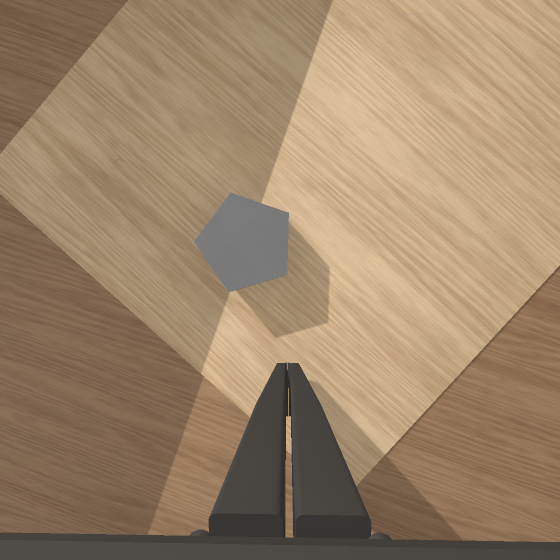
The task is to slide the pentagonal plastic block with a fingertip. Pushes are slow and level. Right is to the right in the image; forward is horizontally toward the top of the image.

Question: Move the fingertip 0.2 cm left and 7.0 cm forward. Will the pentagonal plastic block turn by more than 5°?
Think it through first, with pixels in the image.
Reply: The push goes from (287, 375) to (284, 257).
In the image, it goes mostly up.
The center of mass is at (248, 245).
The push's line passes right of the center of mass.
Pushing up, right of the center of mass, turns it counterclockwise.
Answer: Yes.
